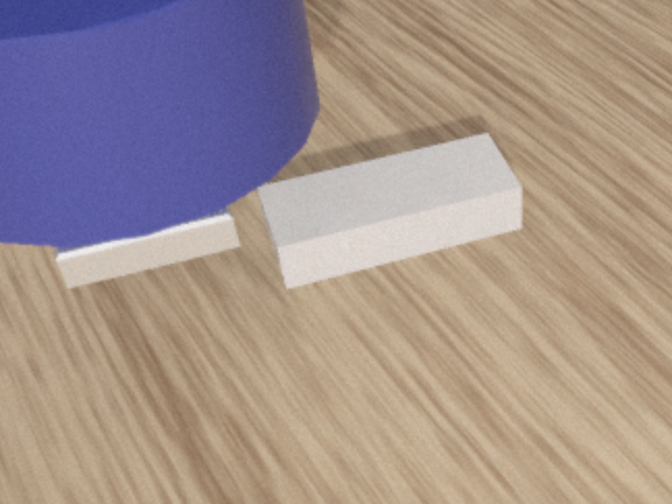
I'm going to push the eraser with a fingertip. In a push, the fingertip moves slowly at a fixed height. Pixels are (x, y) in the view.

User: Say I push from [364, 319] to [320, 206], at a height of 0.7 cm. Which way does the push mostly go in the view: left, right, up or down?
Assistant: up

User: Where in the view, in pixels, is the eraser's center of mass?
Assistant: [391, 207]

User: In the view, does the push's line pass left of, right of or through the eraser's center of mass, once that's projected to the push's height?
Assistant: Left of it

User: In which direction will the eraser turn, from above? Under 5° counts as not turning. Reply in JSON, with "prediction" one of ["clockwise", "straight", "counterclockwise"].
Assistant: {"prediction": "clockwise"}
